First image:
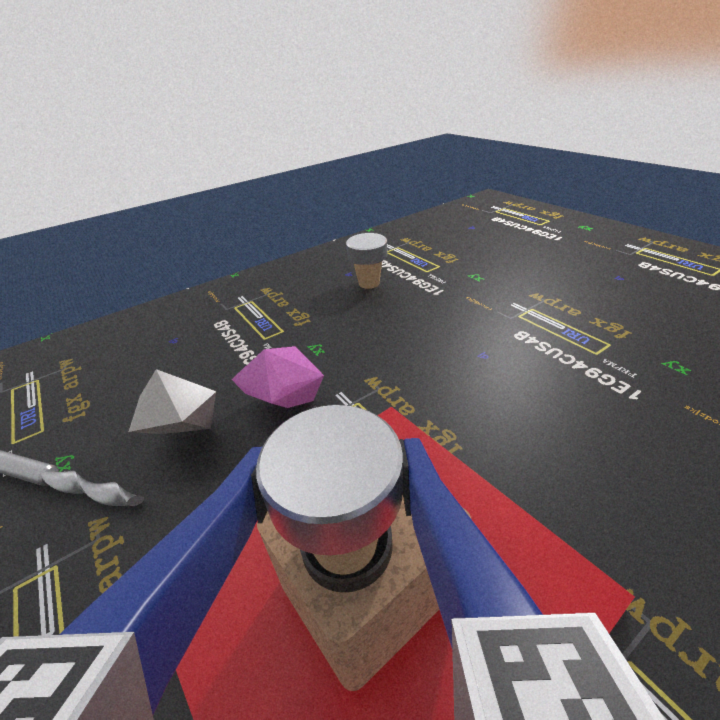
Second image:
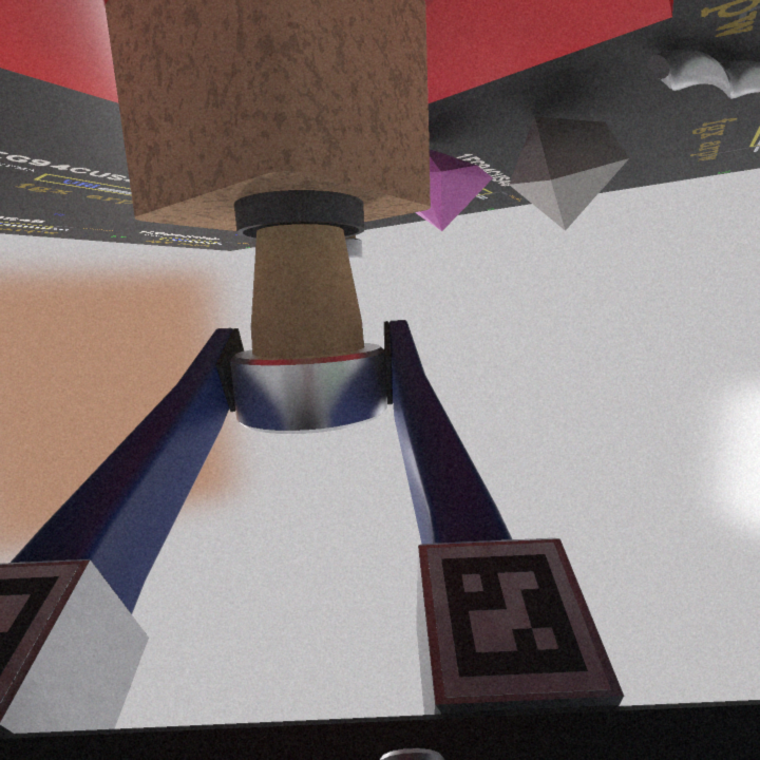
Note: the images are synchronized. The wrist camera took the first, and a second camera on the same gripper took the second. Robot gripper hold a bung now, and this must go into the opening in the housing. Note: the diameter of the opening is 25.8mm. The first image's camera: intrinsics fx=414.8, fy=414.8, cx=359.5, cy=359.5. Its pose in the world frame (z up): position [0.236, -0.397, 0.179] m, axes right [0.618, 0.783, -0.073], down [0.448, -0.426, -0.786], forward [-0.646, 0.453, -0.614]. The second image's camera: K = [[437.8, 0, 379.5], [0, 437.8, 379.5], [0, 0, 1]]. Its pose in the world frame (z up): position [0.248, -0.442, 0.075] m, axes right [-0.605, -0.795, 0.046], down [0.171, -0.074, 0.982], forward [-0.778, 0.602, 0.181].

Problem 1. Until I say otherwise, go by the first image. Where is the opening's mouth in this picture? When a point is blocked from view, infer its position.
(345, 535)

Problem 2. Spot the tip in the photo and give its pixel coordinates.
(345, 542)

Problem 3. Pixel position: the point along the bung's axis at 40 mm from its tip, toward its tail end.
(329, 456)

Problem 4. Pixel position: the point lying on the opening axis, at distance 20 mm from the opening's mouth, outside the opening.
(338, 496)

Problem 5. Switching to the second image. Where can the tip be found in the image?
(300, 231)

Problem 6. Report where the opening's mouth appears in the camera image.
(302, 232)

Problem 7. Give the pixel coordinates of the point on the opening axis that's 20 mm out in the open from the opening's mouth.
(308, 322)

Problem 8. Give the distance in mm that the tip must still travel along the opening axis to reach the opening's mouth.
0.2 mm

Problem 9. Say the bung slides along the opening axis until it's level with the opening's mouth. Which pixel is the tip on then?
(300, 230)

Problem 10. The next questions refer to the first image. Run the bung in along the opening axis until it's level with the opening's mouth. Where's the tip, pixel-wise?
(345, 542)

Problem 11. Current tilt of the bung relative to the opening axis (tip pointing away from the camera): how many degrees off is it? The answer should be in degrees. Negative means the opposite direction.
0

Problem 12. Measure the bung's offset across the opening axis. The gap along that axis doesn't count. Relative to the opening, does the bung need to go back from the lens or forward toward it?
Back from the lens, 2.4 mm.

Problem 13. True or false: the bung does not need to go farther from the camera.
False

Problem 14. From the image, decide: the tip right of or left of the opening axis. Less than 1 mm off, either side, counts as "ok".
ok
